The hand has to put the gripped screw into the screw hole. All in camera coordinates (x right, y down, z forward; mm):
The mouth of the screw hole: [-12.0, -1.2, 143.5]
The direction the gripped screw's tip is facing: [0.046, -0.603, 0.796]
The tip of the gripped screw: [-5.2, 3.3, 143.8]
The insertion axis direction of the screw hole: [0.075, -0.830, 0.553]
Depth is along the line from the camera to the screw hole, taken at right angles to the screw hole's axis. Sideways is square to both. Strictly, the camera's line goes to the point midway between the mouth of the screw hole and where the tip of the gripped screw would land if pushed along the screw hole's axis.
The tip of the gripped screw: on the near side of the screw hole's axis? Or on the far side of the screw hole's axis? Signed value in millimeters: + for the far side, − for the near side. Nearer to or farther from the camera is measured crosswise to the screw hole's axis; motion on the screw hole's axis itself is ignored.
+1.9
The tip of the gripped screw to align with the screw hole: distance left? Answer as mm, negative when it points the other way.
+7.4
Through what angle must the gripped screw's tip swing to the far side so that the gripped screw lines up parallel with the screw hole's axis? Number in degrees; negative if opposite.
-19
